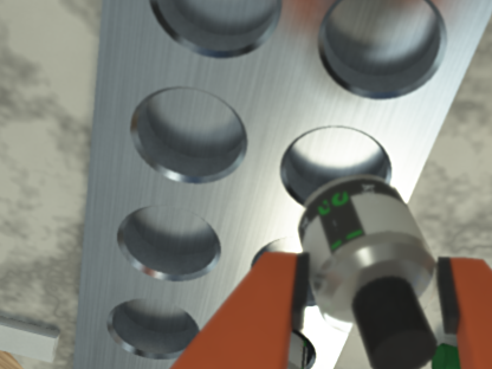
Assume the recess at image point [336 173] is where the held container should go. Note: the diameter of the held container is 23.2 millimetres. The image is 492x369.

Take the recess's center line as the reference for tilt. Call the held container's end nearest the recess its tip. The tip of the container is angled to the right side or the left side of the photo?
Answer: It is angled to the left side.

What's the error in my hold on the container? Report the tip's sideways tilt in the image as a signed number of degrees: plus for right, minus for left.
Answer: -15°

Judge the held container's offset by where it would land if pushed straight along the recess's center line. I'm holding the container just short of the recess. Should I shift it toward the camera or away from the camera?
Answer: I should shift it away from the camera.

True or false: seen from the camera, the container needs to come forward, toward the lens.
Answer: False

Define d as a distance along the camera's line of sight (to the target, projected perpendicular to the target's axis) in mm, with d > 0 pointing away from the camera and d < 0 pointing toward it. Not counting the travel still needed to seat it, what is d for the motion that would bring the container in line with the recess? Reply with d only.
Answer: 14

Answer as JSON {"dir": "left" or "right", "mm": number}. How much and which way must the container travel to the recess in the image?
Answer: {"dir": "left", "mm": 3}

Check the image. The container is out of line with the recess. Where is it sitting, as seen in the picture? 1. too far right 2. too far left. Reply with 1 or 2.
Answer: 1

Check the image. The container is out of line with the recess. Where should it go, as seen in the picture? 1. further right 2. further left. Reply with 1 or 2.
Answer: 2
